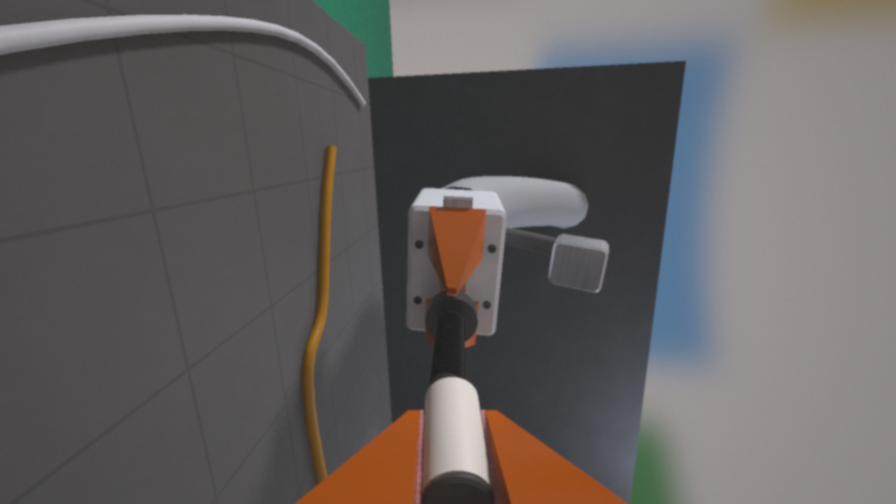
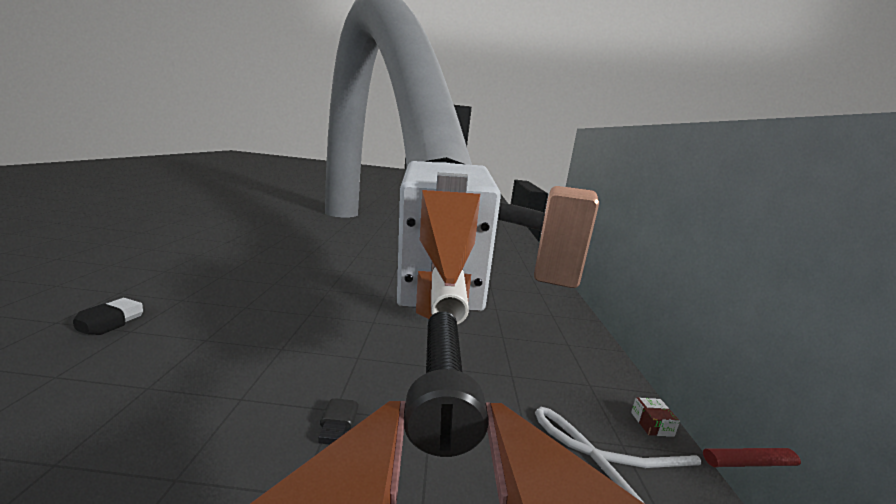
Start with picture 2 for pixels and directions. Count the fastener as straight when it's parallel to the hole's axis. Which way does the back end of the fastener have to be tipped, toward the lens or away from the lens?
Away from the lens
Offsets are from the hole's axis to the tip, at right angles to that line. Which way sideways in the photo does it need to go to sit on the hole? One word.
right
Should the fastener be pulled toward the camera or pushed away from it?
pulled
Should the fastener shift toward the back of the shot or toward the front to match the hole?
Toward the front
